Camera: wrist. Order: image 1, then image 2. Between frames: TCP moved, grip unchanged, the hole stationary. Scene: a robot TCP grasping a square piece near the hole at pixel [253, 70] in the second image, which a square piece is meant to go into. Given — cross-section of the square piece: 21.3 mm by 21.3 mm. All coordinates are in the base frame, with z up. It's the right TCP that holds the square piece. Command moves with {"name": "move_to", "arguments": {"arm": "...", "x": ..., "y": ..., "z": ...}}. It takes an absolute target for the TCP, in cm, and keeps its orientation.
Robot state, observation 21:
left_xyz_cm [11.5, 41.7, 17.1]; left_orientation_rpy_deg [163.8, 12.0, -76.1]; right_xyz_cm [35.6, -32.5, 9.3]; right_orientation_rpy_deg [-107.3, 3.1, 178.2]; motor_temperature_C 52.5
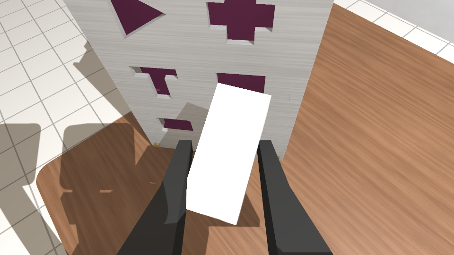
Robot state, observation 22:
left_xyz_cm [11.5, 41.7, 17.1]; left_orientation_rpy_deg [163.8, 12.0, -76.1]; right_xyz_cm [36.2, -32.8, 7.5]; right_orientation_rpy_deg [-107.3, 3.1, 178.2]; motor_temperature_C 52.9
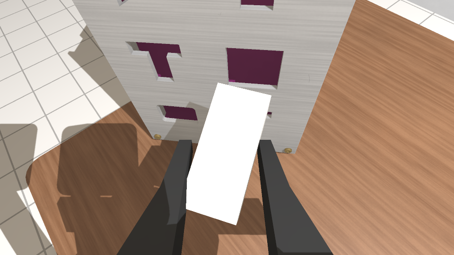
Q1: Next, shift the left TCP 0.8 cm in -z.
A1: {"name": "move_to", "arguments": {"arm": "left", "x": 11.5, "y": 41.7, "z": 16.3}}
